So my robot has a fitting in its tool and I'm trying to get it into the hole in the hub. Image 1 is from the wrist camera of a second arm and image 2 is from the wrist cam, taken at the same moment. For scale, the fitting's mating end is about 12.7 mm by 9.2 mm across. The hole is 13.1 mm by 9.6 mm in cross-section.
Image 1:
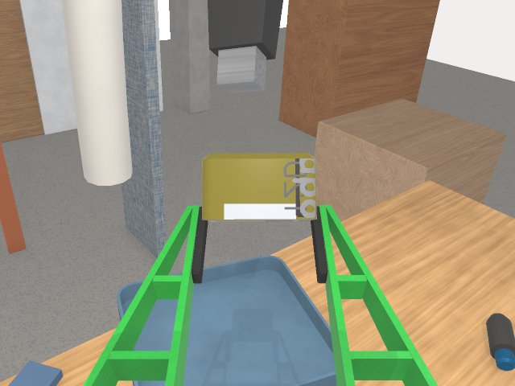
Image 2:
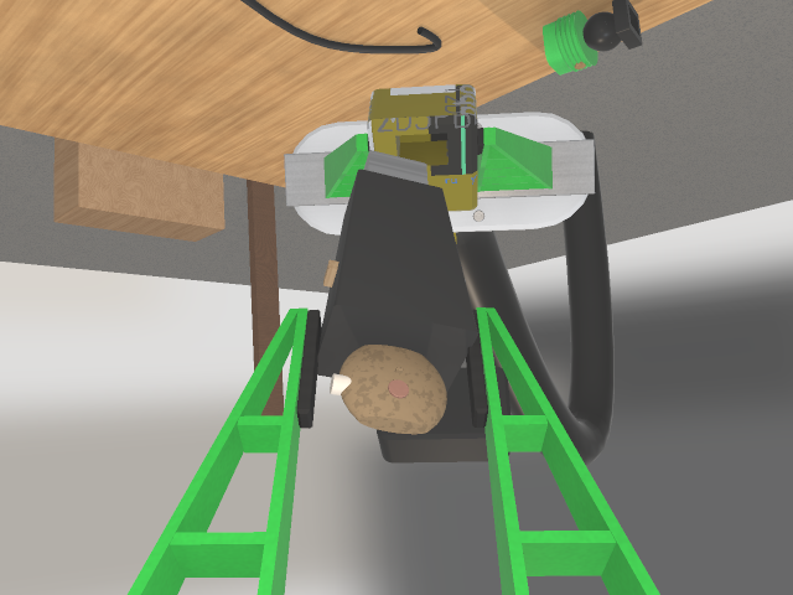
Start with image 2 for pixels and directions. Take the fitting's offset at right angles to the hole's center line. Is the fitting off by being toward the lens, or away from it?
Toward the lens, 12.1 mm.

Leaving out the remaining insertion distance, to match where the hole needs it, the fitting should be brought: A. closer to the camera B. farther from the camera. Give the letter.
B

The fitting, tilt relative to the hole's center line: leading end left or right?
left

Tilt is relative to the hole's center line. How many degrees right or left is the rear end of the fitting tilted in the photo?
2.7° right.

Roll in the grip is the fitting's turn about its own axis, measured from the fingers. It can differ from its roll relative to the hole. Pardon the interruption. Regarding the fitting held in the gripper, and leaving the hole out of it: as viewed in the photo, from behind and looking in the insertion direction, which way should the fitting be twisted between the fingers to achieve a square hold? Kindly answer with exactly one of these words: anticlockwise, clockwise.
anticlockwise

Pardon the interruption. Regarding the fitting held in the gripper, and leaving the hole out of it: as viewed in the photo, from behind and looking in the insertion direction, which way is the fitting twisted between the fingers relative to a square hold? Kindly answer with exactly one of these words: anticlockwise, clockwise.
clockwise

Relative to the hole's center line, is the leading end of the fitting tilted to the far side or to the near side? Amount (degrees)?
1.7 degrees to the far side

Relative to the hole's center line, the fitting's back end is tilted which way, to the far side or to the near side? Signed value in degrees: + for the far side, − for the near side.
-1.7

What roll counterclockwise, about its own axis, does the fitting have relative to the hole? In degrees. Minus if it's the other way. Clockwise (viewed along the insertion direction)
-20.9

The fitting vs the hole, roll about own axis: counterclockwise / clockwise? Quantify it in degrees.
20.9 degrees clockwise

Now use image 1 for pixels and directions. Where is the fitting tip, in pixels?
(241, 87)

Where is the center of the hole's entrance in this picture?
(258, 164)

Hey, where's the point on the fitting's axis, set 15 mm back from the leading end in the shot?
(243, 42)

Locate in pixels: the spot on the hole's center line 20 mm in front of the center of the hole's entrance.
(257, 95)

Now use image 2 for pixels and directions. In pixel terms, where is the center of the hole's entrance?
(422, 150)

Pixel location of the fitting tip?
(392, 173)

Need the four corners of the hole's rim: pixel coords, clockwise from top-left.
(395, 135), (447, 133), (448, 164), (398, 167)

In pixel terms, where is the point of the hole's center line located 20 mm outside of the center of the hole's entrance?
(421, 199)

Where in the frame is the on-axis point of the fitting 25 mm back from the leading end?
(392, 247)

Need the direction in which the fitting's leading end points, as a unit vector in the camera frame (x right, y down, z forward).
[0.00, -0.70, 0.71]

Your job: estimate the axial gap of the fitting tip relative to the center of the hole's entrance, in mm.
26.5

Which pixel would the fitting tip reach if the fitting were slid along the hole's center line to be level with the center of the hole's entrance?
(397, 107)

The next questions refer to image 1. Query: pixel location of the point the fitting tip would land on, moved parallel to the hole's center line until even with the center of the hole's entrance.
(241, 170)

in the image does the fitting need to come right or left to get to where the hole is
right
